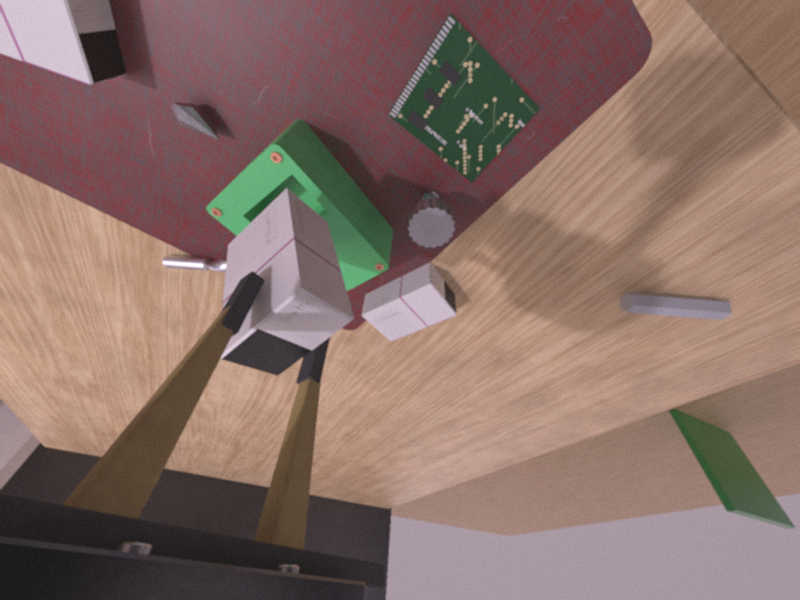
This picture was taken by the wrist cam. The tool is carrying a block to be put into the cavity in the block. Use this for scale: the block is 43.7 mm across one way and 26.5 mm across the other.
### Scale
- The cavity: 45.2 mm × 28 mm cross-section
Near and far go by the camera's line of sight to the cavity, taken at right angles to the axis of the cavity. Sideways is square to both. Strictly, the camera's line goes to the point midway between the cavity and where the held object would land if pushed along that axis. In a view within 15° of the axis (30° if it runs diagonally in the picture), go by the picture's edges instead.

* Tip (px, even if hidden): [279, 232]
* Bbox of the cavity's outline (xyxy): [242, 174, 328, 247]
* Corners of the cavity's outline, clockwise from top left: [242, 215], [291, 174], [328, 213], [279, 247]
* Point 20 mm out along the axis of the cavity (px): [273, 233]
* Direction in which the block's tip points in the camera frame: [-0.31, -0.70, 0.64]
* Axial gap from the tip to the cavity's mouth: 25.8 mm
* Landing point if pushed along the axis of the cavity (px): [293, 207]
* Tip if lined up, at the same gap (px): [269, 239]

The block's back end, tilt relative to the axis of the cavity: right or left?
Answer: Right

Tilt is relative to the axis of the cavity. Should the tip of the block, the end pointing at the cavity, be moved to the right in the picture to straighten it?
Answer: Yes

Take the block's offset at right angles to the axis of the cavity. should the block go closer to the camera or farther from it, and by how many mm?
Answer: farther from the camera, 7.7 mm

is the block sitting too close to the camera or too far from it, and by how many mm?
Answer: too close to the camera, 7.7 mm
